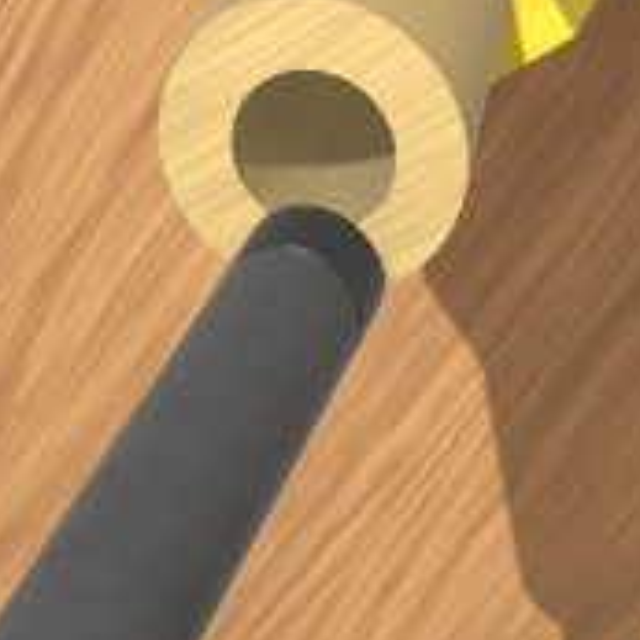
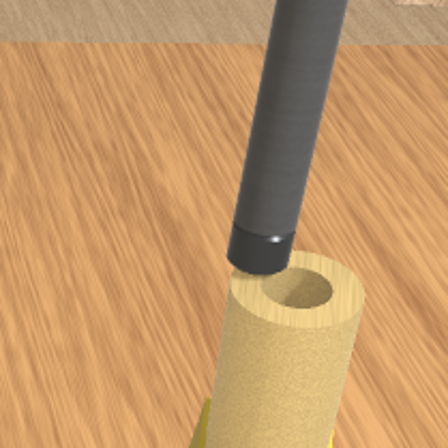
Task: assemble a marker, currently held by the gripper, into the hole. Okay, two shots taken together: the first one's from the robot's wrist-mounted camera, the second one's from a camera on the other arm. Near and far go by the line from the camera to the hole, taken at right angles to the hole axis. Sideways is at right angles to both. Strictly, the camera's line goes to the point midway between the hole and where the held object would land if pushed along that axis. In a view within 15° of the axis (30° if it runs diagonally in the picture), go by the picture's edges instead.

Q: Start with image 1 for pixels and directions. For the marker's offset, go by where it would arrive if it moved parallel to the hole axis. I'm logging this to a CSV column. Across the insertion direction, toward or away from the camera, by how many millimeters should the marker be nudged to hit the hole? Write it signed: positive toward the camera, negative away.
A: 8.6
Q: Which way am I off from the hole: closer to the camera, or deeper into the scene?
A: Deeper into the scene.
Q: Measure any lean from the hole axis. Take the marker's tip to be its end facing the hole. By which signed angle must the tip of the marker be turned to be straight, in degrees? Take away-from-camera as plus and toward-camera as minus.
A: +5°
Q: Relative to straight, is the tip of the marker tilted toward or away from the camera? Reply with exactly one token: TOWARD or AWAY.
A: TOWARD
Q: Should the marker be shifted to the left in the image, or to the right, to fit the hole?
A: It should be shifted to the left.
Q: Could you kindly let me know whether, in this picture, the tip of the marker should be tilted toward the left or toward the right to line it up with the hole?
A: The tip should be tilted toward the left.
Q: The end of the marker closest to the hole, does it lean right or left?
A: It leans right.
